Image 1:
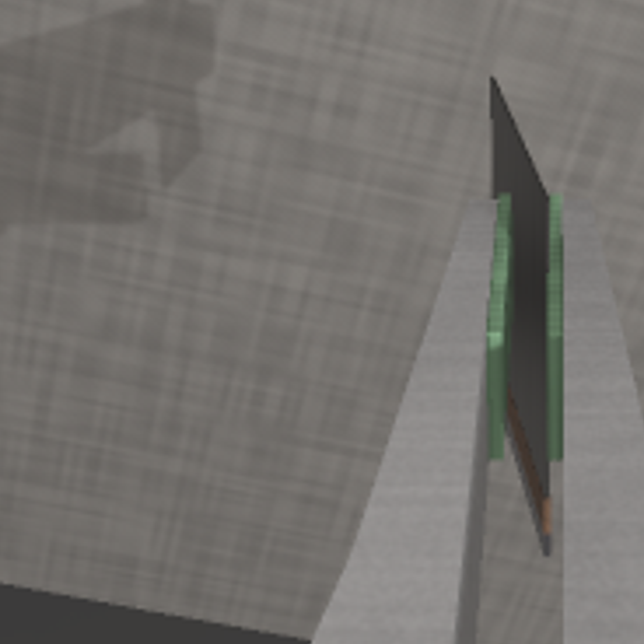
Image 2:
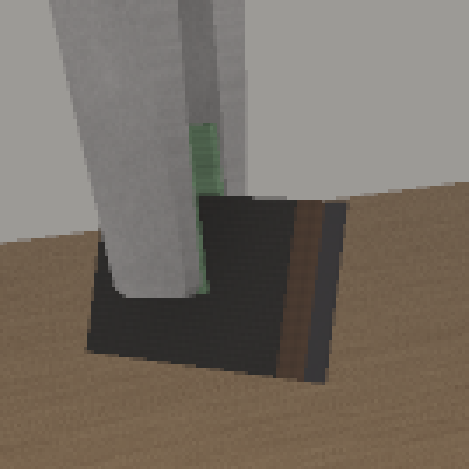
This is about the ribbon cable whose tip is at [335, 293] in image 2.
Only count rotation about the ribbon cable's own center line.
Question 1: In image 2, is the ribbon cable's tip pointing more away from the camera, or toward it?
toward
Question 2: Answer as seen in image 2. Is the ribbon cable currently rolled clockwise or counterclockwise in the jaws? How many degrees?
clockwise, 16 degrees
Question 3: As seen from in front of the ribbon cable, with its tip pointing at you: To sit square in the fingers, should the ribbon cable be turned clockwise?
no
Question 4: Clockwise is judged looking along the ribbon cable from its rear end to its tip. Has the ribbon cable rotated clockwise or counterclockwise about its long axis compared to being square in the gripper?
counterclockwise
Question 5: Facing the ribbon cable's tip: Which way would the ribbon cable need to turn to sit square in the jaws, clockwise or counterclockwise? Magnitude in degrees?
counterclockwise, 16 degrees
